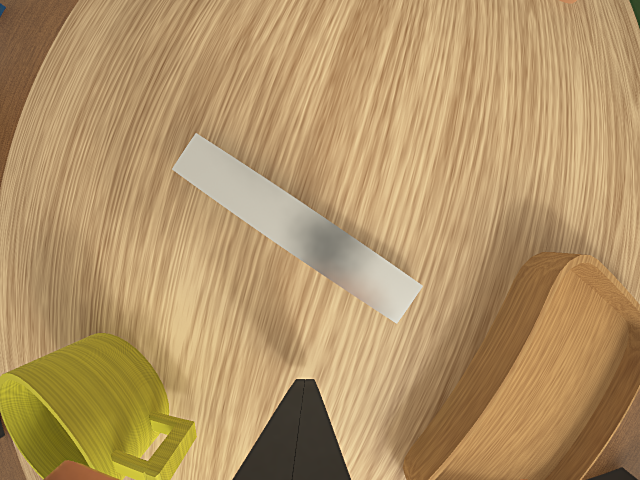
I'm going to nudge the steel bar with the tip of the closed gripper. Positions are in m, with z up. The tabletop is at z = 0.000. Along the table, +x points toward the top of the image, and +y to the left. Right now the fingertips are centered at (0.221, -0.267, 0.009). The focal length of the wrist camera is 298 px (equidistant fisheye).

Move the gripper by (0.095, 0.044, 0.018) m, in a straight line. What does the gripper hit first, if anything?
Nothing

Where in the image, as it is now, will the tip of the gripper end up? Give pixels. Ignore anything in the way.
(206, 199)

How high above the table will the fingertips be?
0.027 m

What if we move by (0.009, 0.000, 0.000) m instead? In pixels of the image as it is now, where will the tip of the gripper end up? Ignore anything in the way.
(305, 368)

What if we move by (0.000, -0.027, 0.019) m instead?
(360, 399)

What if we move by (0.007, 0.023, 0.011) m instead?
(257, 378)
